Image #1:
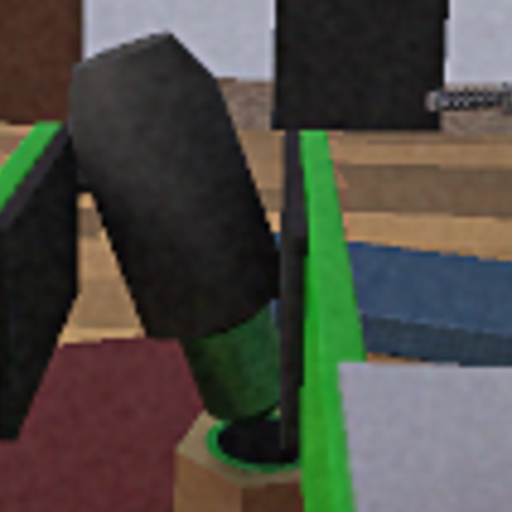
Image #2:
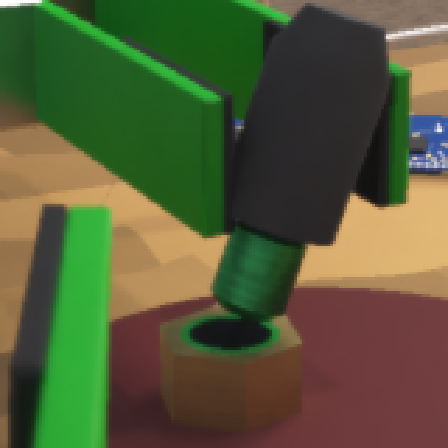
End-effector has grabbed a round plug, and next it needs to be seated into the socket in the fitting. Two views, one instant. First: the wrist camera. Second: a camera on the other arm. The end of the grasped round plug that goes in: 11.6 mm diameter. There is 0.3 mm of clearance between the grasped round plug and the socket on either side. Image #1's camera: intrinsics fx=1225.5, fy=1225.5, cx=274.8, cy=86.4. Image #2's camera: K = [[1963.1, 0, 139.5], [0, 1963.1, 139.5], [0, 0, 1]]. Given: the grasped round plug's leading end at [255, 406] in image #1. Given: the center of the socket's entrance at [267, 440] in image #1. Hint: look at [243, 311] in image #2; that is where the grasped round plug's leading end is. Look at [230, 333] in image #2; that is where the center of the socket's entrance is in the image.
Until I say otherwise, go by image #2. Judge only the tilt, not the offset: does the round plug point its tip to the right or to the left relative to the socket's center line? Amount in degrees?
19° left
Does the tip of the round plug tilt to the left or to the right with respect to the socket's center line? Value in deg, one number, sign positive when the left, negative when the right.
19
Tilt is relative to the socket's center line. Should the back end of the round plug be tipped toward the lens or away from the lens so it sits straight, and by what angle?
Toward the lens, 9°
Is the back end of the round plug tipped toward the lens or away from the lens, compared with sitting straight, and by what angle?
Away from the lens, 9°
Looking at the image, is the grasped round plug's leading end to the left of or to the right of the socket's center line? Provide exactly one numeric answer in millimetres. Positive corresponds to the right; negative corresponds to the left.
2.0
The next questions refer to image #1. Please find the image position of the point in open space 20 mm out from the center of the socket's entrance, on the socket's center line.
[271, 283]
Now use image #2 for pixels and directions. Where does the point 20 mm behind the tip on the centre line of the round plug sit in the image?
[287, 185]
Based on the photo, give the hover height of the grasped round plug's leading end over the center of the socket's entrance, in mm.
3.8
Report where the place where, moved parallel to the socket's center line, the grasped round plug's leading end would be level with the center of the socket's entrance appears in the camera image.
[243, 335]
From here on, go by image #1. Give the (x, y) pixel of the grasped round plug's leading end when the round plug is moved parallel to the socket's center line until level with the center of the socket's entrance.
[254, 434]
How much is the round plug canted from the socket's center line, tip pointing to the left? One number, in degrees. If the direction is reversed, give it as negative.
-21
